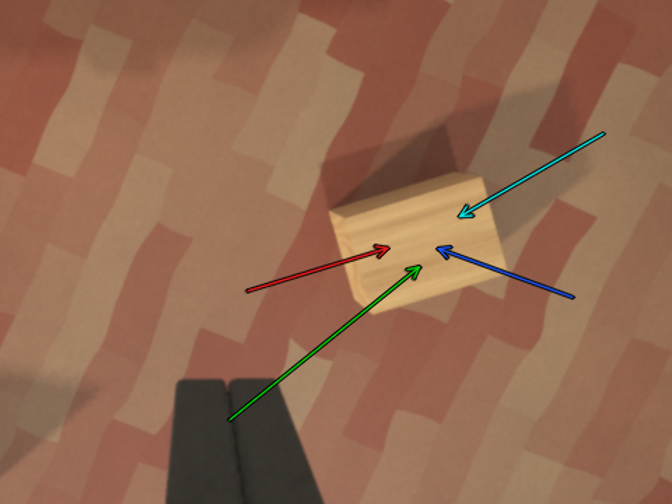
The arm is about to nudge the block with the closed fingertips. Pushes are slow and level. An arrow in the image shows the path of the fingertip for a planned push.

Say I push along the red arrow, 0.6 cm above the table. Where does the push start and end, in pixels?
From (247, 291) to (387, 248)

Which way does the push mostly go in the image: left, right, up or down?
right

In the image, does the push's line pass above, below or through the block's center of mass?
Through it

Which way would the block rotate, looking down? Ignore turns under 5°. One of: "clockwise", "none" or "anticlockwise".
none
